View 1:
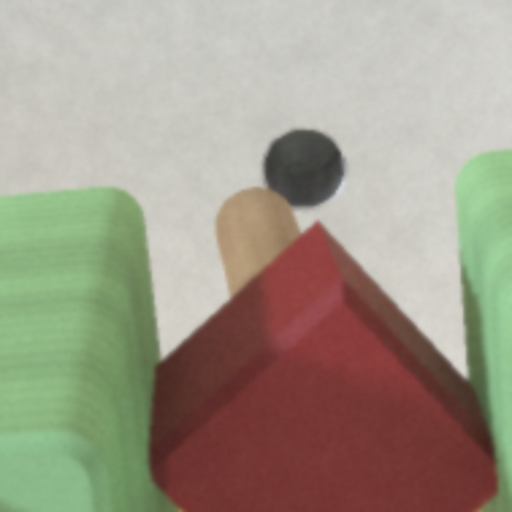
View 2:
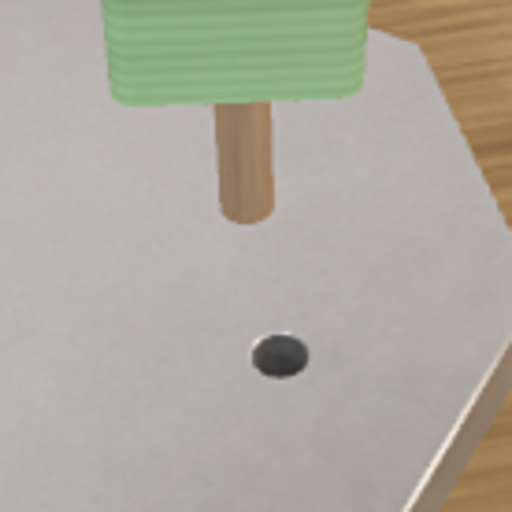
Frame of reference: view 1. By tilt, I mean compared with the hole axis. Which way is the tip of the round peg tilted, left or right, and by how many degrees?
Left, 4 degrees
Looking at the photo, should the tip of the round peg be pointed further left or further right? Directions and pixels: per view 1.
It should be pointed further right.
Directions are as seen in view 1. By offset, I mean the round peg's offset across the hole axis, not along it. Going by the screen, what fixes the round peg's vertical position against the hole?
Bring it lower
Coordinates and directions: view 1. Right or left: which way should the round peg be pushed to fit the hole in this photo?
It should be pushed to the right.
